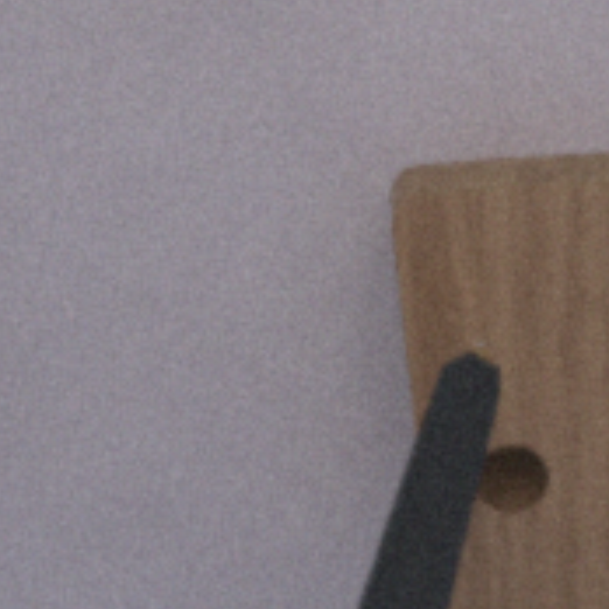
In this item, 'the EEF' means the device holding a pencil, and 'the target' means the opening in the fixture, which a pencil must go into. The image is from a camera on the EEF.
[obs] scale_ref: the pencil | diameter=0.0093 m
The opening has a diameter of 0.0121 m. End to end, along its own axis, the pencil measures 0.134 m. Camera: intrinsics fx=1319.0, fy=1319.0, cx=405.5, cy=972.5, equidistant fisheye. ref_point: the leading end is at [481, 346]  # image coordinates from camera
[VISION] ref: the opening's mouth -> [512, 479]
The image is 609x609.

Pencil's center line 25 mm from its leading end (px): [462, 410]
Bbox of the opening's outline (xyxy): [474, 445, 549, 512]
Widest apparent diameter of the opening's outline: 75 px
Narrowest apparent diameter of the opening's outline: 67 px
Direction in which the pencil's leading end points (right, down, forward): [0.15, -0.74, 0.66]
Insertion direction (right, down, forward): [-0.01, -0.71, 0.70]
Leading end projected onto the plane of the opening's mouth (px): [479, 337]
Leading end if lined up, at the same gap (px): [514, 490]

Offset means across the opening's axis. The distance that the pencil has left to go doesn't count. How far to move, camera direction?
24.9 mm away from the camera.

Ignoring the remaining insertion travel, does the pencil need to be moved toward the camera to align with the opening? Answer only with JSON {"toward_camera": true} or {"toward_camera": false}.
{"toward_camera": false}

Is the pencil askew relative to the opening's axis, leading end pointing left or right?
Right

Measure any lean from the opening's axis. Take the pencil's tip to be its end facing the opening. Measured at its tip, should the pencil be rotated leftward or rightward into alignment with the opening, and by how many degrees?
Leftward, 9.7°
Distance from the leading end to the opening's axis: 24.9 mm
